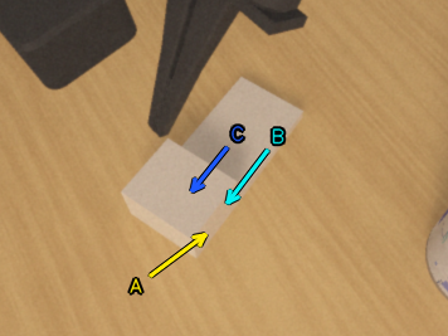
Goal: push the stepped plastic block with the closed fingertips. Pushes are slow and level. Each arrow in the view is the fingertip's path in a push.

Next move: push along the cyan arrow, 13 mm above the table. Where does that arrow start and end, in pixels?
From (267, 150) to (228, 202)

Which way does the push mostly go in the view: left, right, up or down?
down

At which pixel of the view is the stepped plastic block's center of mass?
(201, 177)

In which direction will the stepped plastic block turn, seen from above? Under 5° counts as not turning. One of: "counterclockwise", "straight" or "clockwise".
clockwise
